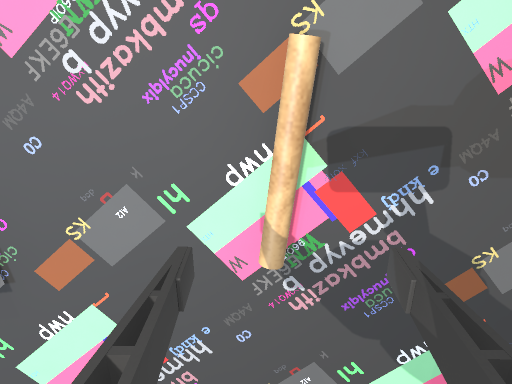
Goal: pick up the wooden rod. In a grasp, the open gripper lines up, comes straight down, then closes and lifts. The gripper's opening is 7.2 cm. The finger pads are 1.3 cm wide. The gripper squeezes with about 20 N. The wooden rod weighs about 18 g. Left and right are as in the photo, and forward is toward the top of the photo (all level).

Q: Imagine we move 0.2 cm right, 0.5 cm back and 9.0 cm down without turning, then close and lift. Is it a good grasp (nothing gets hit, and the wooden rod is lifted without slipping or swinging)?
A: Yes

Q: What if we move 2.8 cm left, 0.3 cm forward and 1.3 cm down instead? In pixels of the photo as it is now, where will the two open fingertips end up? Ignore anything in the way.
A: [129, 237] and [307, 238]

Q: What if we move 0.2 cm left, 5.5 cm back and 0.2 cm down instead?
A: [196, 367] and [363, 369]

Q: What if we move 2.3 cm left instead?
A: [133, 260] and [326, 261]

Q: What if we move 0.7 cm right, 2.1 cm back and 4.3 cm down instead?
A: [225, 250] and [367, 251]
